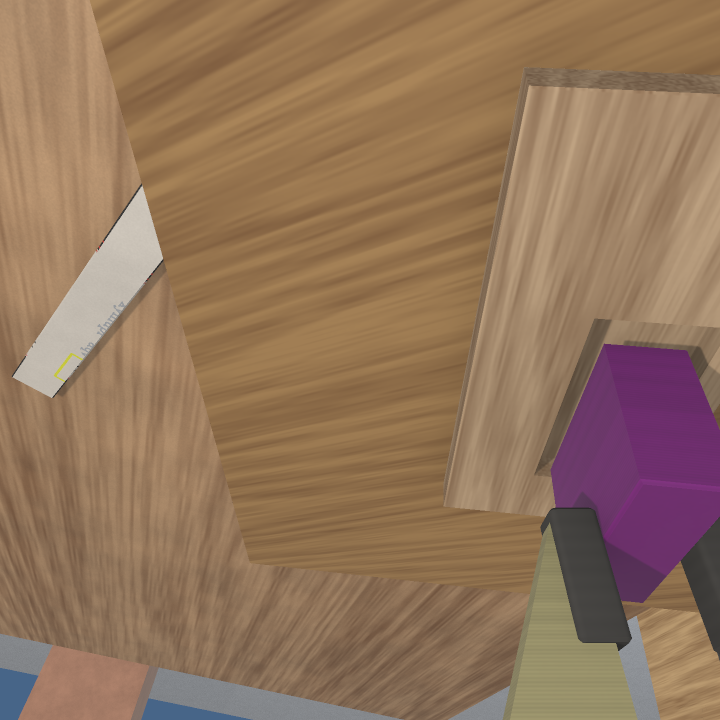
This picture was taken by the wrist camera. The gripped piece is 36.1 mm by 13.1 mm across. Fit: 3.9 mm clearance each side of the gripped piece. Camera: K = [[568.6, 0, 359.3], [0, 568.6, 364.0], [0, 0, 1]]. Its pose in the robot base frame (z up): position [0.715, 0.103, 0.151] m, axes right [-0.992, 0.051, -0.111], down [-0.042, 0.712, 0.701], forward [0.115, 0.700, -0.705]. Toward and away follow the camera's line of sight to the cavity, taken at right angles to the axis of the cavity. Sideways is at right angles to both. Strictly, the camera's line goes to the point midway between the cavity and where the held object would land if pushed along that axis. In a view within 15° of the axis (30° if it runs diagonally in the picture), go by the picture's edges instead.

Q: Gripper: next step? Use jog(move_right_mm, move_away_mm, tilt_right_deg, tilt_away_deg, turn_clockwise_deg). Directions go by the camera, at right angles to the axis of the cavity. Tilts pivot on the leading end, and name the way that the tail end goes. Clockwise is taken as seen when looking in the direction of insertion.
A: jog(1.4, 0.2, 1, 0, 0)

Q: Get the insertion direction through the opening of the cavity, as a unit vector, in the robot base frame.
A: [0.00, 0.00, -1.00]

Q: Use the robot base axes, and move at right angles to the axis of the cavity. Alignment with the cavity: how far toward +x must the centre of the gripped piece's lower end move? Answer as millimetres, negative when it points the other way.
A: -1.3

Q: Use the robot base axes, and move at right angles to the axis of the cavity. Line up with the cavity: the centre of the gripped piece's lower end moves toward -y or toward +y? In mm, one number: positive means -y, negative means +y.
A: 0.3

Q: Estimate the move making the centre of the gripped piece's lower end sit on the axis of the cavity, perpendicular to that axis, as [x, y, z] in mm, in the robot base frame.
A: [-1.3, -0.3, 0.0]

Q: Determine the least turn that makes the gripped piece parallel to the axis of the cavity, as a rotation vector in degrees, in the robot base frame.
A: [0, 0, 0]
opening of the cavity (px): (617, 413)
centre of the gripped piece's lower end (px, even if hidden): (609, 415)
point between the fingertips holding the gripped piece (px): (631, 516)
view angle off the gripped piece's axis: 51°
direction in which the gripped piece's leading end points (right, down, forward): [0.12, -0.71, 0.70]
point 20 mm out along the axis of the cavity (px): (642, 507)

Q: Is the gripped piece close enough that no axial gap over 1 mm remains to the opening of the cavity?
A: yes
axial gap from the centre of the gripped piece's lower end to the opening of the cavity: 0.3 mm
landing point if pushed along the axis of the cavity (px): (609, 414)
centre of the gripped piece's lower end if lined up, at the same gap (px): (617, 414)
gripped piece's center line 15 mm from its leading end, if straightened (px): (627, 483)
